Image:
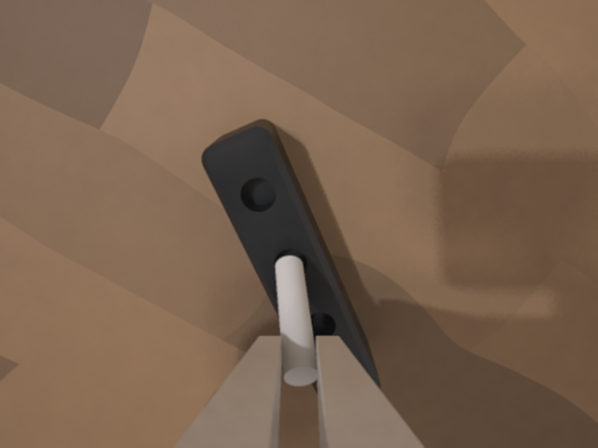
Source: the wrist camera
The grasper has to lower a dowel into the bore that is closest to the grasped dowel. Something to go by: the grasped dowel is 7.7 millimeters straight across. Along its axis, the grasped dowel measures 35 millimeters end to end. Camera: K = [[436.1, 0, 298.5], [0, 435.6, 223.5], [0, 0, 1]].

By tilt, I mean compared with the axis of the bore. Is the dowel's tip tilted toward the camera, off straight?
Yes.

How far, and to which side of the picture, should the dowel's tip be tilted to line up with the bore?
5° to the right

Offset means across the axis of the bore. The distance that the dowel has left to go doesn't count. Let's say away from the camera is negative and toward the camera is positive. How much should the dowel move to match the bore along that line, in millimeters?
-2 mm

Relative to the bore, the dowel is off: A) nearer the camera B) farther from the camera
A

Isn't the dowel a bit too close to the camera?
Yes
